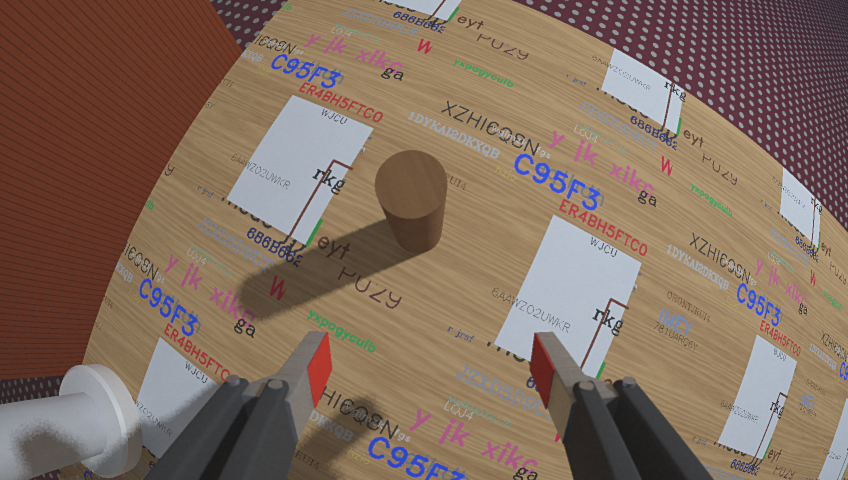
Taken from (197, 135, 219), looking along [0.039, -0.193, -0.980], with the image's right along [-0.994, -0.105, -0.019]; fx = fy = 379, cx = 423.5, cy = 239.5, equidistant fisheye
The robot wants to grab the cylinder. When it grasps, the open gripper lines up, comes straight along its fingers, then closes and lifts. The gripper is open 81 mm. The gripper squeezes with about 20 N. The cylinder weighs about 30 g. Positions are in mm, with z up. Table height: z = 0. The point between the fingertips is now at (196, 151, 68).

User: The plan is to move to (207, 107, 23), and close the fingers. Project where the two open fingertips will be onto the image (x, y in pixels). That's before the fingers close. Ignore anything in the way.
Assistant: (341, 258) and (494, 259)

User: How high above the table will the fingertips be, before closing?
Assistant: 23 mm

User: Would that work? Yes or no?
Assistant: No
